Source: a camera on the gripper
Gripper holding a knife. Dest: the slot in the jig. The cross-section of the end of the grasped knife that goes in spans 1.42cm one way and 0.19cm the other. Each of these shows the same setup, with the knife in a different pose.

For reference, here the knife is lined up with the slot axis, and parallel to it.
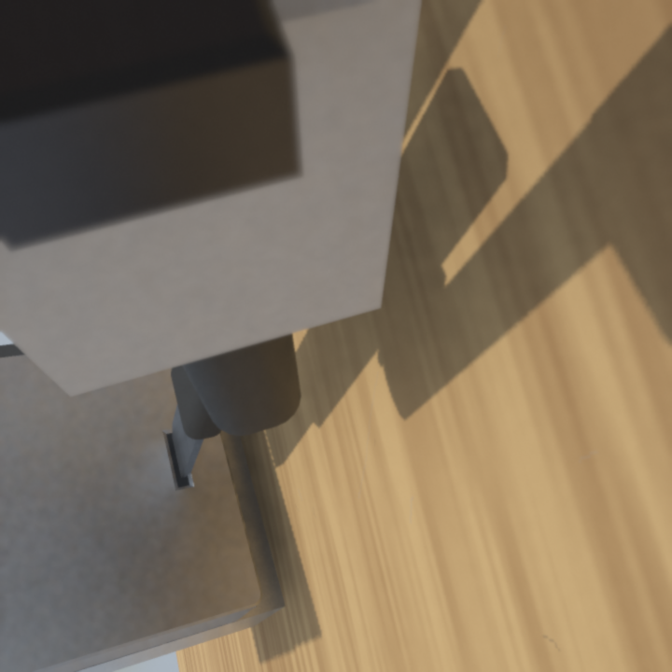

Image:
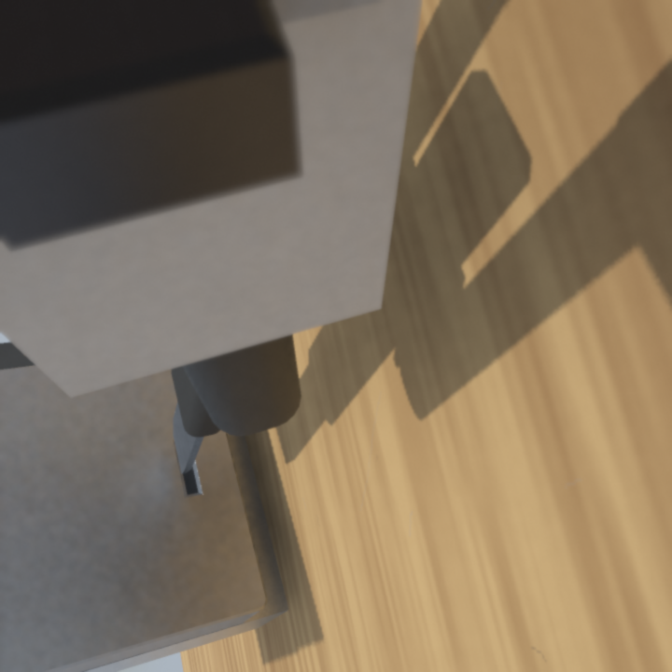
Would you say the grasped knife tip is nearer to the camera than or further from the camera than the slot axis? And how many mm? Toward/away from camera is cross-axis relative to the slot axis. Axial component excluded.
0.0 mm
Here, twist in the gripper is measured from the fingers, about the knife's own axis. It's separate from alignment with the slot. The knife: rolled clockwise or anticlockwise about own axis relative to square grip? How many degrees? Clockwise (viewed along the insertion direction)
0.0°
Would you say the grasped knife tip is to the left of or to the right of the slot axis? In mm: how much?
3.3 mm left
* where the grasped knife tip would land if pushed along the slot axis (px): [176, 462]
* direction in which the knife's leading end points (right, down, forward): [-0.30, 0.47, 0.83]

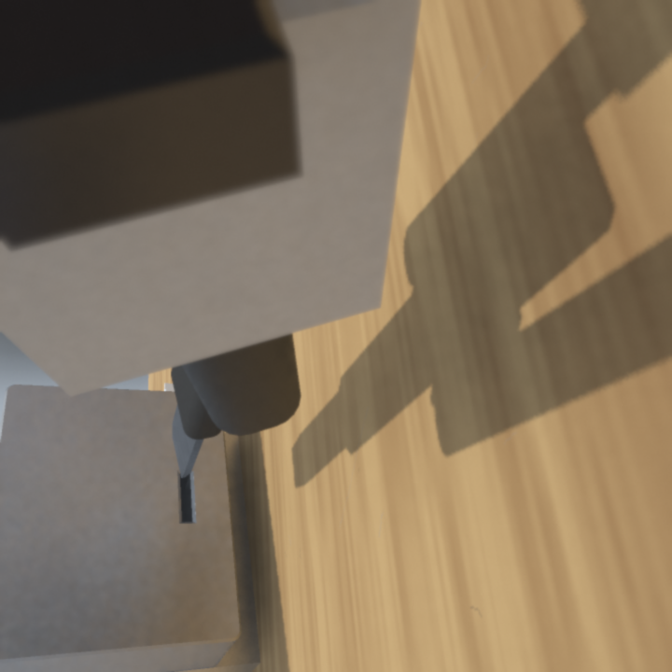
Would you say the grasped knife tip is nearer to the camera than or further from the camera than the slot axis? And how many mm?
2.7 mm nearer
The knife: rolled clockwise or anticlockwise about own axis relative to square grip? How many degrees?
0.0°
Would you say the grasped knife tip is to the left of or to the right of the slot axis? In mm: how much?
6.0 mm left
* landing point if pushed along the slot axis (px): [164, 497]
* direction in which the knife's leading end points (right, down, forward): [-0.30, 0.48, 0.82]

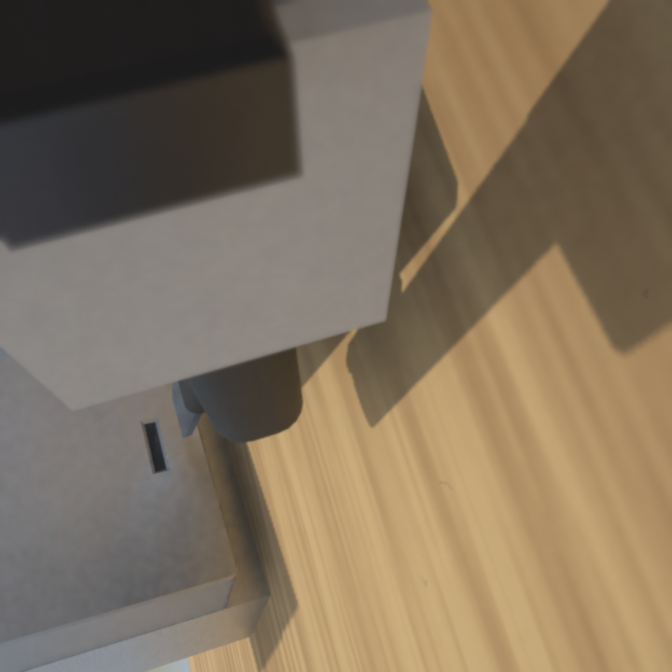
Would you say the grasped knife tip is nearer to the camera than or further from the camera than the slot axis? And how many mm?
3.4 mm further
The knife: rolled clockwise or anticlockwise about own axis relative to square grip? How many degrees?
2.6° anticlockwise
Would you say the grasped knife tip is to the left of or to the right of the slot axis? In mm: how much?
6.1 mm right
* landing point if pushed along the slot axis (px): [177, 434]
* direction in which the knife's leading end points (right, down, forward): [-0.30, 0.37, 0.88]

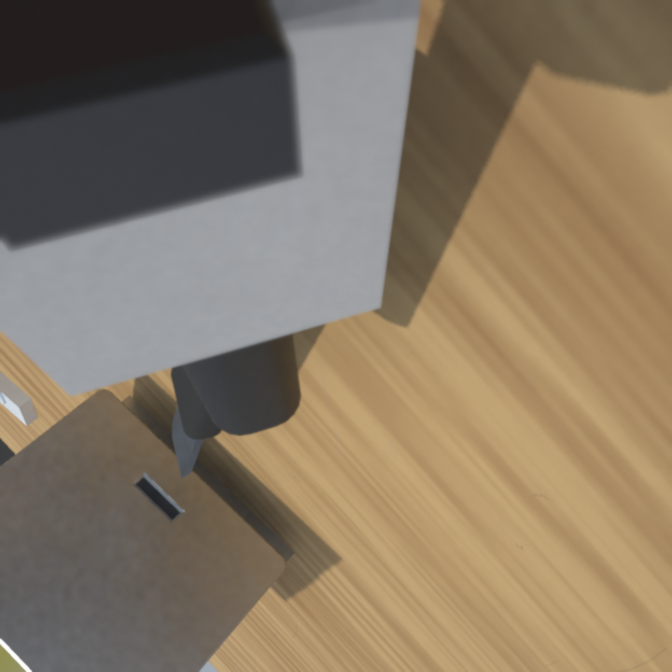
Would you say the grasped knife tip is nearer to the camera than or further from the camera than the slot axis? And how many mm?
4.3 mm further
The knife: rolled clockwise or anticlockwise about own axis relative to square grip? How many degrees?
0.0°
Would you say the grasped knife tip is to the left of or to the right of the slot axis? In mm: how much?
2.2 mm right
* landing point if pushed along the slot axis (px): [169, 485]
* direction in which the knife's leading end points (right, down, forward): [-0.30, 0.48, 0.82]
